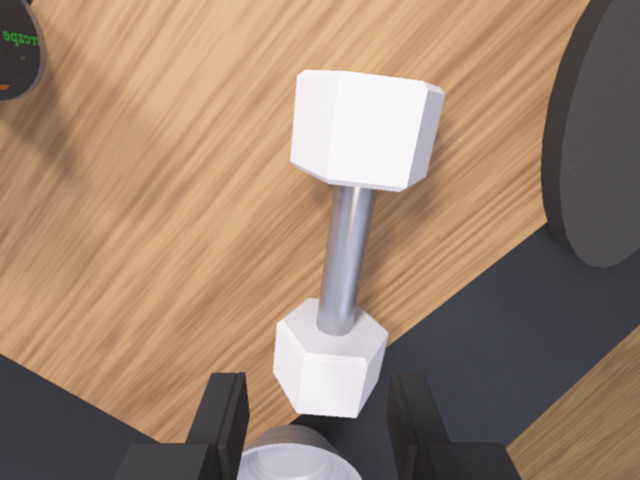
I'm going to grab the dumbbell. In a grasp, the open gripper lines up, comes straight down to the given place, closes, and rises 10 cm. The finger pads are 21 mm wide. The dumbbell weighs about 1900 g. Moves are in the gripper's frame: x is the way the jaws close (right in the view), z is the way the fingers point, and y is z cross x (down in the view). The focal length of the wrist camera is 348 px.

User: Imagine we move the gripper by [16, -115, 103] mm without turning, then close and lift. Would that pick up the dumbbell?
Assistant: No.
